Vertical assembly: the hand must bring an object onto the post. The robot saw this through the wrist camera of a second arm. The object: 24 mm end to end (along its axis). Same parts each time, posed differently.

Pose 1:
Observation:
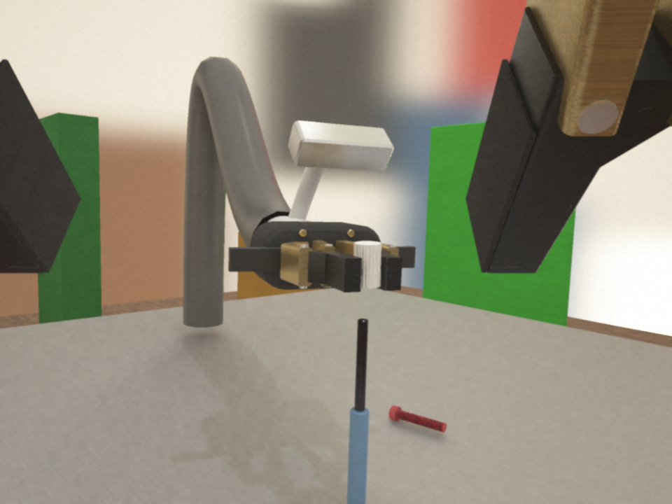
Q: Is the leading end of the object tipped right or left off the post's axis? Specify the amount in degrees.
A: 1° right
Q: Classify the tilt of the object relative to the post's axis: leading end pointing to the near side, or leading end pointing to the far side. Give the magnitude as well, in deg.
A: 3° to the far side

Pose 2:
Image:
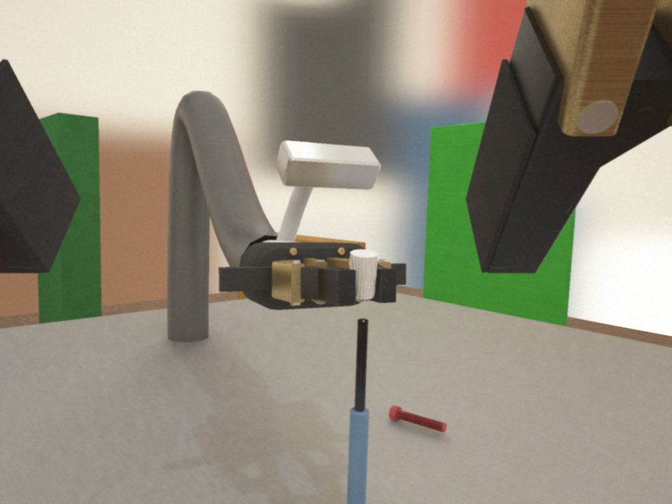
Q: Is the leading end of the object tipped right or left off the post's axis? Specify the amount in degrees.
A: 2° left
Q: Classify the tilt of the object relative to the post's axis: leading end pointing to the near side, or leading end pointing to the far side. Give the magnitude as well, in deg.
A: 11° to the far side
